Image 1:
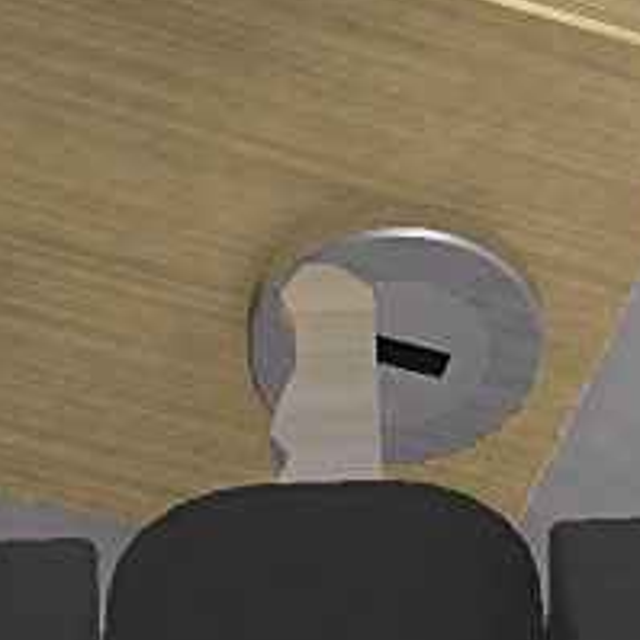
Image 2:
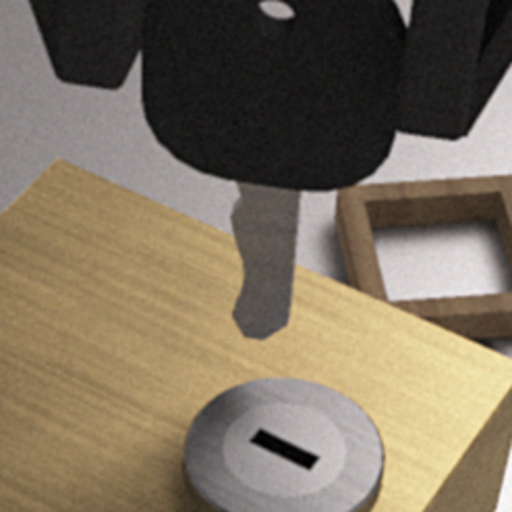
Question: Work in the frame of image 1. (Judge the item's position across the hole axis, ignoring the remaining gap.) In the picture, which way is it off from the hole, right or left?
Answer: left
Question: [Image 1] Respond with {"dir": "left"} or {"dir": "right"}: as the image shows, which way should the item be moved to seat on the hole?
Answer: {"dir": "right"}
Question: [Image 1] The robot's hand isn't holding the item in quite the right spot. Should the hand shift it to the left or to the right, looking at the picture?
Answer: It should shift it to the right.
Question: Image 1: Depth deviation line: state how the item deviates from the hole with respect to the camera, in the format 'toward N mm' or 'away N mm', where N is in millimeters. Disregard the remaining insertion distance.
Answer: toward 11 mm
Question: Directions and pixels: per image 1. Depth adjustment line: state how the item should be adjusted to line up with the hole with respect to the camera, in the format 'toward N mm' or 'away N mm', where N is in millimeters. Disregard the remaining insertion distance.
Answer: away 11 mm
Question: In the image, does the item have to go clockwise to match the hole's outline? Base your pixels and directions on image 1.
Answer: Yes.
